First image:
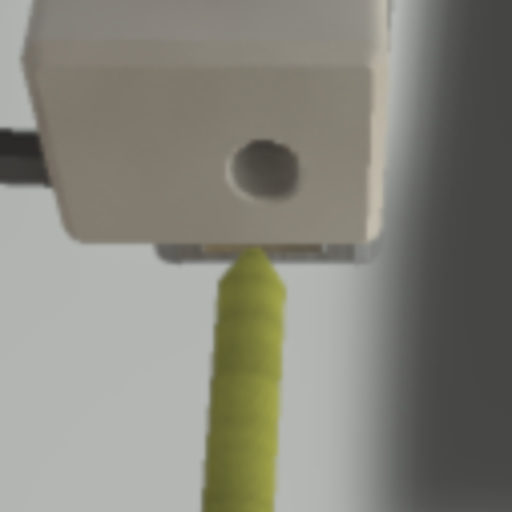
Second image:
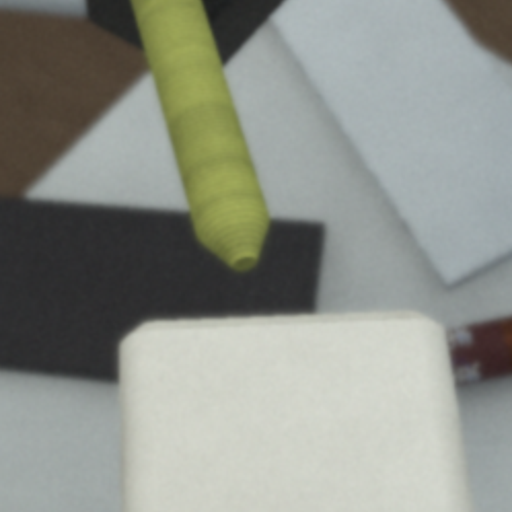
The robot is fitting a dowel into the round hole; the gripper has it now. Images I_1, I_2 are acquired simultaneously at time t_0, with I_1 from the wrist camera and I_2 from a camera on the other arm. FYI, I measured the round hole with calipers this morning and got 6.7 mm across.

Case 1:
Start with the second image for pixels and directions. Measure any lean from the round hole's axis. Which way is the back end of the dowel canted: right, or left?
It's canted left.
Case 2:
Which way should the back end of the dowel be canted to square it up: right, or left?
It should be canted right.
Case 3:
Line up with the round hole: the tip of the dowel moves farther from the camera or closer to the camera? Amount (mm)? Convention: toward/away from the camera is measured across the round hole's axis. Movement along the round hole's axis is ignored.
1 mm closer
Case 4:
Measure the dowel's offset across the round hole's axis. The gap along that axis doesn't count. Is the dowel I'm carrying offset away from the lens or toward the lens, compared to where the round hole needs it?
It's offset away from the lens.
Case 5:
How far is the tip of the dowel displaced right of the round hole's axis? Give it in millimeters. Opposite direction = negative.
0
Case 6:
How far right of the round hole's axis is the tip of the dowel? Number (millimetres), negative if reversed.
0
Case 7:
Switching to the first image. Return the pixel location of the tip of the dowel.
(253,254)
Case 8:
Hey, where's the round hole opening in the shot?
(264,173)
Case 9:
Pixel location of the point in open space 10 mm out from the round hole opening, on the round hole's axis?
(262,245)
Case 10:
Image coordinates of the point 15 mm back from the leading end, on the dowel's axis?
(245,394)
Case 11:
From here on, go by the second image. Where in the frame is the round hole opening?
(258,381)
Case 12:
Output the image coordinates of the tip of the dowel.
(244,264)
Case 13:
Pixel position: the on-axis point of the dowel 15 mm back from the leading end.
(202,122)
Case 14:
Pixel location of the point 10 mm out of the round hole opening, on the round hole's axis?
(250,267)
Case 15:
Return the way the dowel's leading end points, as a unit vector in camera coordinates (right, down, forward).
[0.21, 0.75, -0.63]
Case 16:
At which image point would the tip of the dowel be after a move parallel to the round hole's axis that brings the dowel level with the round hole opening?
(253,385)
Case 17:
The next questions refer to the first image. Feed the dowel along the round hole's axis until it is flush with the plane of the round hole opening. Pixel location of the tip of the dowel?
(257,177)
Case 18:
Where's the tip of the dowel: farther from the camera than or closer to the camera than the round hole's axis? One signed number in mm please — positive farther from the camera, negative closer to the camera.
0
